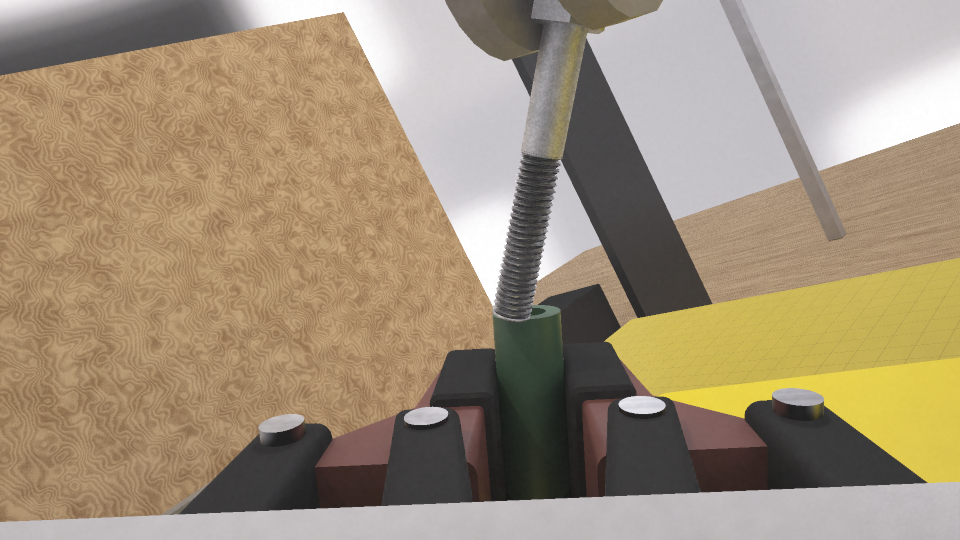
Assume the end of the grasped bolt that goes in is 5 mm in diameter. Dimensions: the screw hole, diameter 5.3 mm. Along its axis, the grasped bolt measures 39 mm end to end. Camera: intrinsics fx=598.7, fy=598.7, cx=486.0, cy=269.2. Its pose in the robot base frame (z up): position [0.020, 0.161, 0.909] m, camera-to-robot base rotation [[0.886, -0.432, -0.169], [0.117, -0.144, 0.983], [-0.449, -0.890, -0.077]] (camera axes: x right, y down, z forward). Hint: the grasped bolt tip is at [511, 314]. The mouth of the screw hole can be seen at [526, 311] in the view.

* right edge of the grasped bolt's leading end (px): [530, 318]
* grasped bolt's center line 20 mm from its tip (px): [541, 155]
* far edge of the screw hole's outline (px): [525, 307]
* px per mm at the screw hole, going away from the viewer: 1.6
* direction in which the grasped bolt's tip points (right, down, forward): [-0.16, 0.94, 0.30]

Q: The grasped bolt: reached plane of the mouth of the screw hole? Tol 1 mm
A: yes
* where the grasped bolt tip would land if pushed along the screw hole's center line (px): [511, 321]

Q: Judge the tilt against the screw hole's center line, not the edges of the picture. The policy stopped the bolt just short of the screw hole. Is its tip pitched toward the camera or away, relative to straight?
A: Its tip is pitched away from the camera.

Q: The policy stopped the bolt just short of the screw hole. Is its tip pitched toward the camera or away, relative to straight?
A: Its tip is pitched away from the camera.

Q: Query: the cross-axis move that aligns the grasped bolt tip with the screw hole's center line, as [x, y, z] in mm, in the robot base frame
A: [1.5, 5.1, -0.6]

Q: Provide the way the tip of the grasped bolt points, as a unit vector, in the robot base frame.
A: [-0.60, 0.14, -0.79]

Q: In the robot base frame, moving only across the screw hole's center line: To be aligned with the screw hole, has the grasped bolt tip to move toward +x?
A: yes

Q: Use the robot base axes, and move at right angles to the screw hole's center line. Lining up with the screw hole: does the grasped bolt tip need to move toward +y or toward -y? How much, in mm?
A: 5.1 mm +y

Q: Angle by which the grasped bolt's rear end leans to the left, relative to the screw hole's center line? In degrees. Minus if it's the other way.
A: -13.9

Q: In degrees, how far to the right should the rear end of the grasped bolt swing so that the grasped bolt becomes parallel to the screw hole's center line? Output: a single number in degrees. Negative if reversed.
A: -13.9

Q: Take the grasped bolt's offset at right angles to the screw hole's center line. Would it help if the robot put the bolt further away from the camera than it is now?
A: Yes

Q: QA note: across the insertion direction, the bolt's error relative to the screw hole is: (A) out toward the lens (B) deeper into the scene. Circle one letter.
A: A
